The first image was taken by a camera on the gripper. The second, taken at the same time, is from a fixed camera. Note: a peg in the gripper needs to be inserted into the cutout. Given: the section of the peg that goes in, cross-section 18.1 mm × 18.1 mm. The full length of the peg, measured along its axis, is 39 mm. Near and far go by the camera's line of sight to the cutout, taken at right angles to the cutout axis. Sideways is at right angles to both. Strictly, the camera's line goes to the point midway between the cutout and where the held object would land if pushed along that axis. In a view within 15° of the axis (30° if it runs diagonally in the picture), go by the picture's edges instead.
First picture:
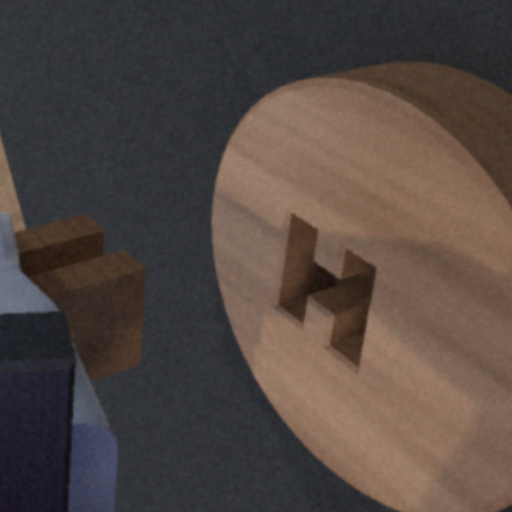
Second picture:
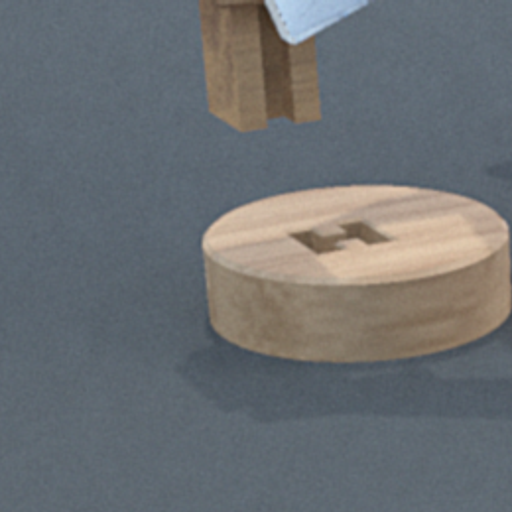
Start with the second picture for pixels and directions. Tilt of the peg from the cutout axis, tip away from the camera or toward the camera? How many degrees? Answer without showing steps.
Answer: 1° away
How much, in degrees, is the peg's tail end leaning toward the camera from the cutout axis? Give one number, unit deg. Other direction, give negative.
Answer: 1
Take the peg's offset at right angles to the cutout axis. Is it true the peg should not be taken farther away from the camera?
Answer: No
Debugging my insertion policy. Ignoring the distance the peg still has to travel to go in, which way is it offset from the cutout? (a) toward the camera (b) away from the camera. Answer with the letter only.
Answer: a
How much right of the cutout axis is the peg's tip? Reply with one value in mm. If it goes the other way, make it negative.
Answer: -14.4
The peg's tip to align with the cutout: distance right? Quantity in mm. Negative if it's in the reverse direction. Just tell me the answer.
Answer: 14.4
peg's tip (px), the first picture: (112, 287)
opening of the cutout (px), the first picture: (320, 288)
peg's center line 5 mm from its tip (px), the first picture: (86, 294)
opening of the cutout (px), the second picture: (340, 235)
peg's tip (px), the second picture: (264, 115)
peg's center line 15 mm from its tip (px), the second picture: (258, 46)
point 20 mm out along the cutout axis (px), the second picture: (334, 148)
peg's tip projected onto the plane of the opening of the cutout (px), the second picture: (276, 248)
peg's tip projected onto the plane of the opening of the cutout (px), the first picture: (254, 246)
